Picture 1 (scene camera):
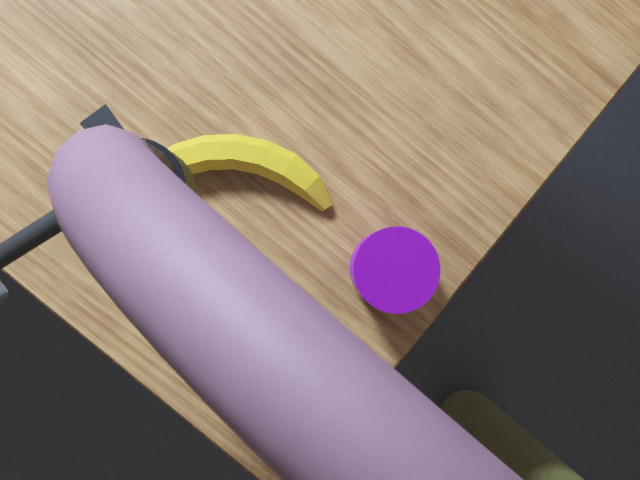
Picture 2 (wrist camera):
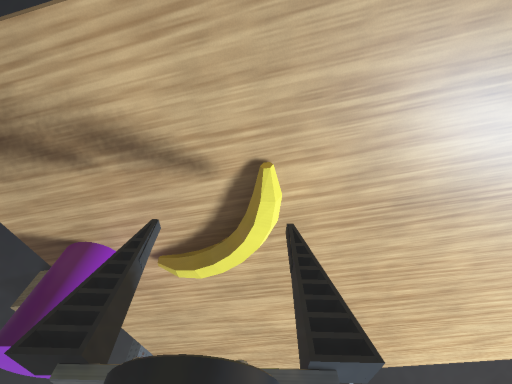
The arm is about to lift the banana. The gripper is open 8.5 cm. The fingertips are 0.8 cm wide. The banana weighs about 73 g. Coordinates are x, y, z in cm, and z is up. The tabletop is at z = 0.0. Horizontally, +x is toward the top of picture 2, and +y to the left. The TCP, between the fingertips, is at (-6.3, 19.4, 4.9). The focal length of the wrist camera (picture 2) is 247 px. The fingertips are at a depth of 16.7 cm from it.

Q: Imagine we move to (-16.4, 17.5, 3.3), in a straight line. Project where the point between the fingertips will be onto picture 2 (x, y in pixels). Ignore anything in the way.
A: (252, 289)

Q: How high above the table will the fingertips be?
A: 3.3 cm

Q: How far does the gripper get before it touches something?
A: All the way

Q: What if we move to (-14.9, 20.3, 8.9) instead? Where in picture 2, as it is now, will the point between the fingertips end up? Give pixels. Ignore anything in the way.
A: (214, 344)

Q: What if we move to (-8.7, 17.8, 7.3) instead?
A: (246, 278)
